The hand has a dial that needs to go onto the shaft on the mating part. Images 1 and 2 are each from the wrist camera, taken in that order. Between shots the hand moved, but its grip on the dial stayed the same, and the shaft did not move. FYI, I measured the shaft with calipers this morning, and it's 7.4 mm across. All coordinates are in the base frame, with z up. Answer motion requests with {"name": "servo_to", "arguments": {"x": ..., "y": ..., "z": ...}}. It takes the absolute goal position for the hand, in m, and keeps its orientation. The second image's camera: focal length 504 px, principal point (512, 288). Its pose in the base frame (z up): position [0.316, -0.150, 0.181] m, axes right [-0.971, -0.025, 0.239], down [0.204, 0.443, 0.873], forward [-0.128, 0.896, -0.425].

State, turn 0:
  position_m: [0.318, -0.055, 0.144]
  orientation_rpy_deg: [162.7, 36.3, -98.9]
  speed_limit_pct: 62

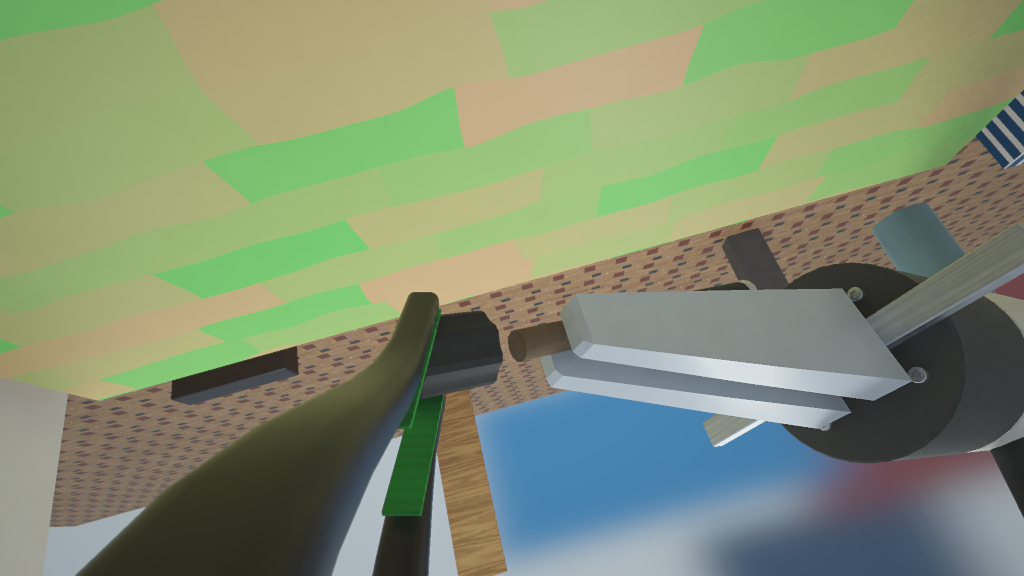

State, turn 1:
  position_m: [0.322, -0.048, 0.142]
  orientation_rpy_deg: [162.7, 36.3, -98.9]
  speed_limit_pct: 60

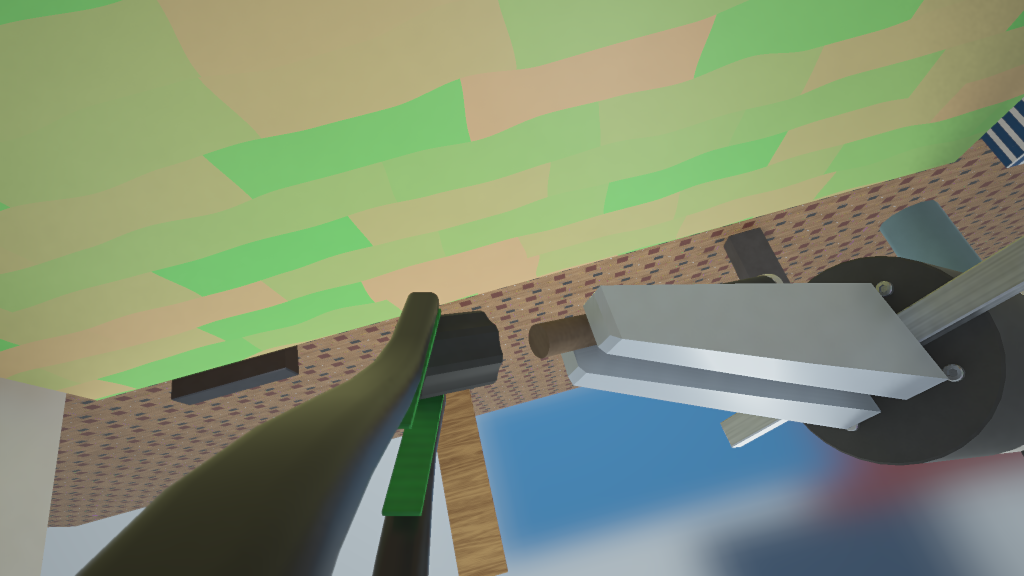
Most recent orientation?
[162.7, 36.3, -98.9]
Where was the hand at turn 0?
[0.318, -0.055, 0.144]
